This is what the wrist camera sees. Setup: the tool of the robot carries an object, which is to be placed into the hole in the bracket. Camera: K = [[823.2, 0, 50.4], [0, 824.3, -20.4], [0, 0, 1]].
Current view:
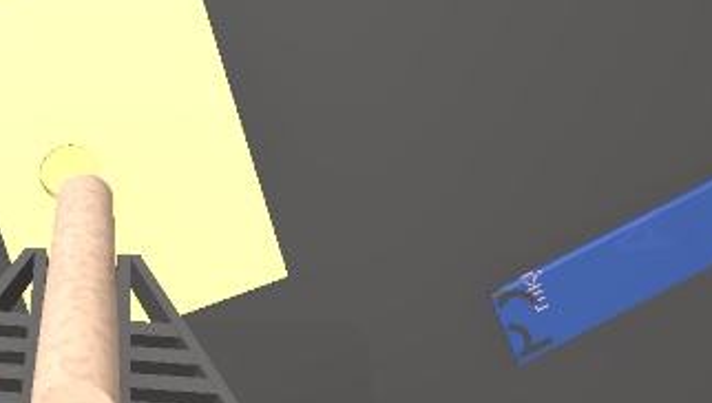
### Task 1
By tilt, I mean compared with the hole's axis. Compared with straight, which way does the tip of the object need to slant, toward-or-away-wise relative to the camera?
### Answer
Away from the camera
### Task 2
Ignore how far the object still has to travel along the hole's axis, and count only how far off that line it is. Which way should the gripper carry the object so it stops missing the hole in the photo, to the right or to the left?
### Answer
It should carry it to the left.
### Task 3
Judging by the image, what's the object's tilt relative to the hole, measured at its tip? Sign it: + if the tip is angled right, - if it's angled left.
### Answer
10°
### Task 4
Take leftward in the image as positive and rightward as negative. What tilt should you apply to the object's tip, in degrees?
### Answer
10°
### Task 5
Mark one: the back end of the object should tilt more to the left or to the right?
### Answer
right
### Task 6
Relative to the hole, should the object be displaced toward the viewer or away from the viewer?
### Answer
Toward the viewer
